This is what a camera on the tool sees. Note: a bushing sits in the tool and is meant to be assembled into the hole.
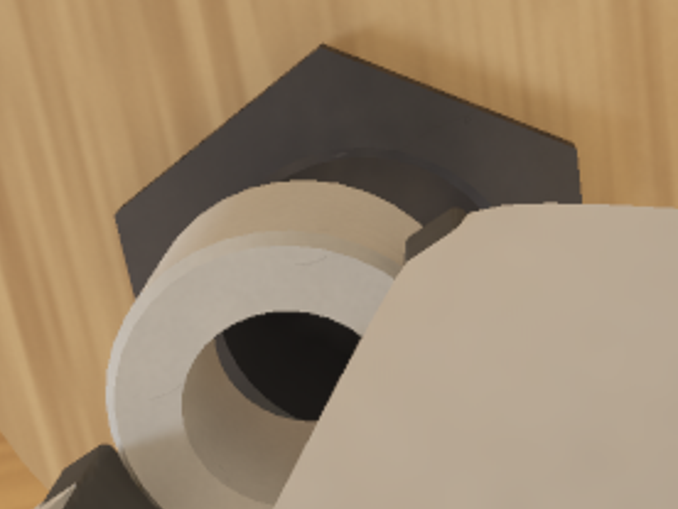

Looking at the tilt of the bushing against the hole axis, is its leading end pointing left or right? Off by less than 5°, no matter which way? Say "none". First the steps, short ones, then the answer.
Leading end at (308, 336)
10 mm back along its center line: (299, 377)
If it were straight, that would be at (299, 377)
The difference has a component of 0.4 px left
At about 10.18 px/mm, that's 0.4 / 10.18 = 0.0 mm
Its tail end leans asin(0.0 / 10) = 0° that way
Answer: none

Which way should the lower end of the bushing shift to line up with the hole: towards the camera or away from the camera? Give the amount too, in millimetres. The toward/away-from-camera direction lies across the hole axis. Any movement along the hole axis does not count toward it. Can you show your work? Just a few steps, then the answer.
Leading end at (308, 336), hole at (365, 306)
Gap along the axis ≈ 23.0 mm
Pushed straight in, it lands at (324, 264)
Its miss has a component of 35.8 px towards the camera
Scale that way ≈ 7.32 px/mm
Offset = 35.8 / 7.32 = 4.9 mm
Answer: Away, 4.9 mm

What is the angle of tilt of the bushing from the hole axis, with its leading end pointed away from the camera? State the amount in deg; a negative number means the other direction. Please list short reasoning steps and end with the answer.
If it were straight, the bushing would be seen about 24° from end-on
It's seen about 24° from end-on
Its tail end leans 24 - 24 = 0°
Answer: 0

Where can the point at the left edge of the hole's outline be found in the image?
(215, 283)

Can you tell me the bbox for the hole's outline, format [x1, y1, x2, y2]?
[214, 160, 515, 440]

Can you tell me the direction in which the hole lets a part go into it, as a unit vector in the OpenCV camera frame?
[-0.01, -0.33, 0.95]

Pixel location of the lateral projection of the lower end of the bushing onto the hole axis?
(356, 385)
